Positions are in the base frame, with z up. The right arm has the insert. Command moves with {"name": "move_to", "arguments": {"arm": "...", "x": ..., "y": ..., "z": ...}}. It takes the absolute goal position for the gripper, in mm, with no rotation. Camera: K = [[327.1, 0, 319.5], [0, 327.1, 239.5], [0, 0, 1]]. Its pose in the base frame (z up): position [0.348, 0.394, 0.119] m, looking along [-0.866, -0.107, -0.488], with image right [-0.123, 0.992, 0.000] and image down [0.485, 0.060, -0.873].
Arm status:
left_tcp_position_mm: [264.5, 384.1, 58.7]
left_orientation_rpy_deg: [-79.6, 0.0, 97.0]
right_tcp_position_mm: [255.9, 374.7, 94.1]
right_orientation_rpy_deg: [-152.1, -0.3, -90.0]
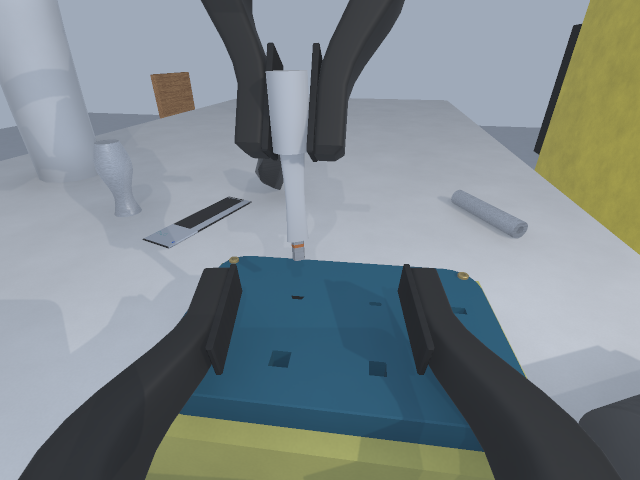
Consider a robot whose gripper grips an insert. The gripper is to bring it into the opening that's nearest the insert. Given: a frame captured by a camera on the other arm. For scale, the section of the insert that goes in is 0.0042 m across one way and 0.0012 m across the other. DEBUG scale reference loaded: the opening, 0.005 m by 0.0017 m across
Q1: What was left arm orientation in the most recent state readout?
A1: [-79.6, 0.0, 97.0]
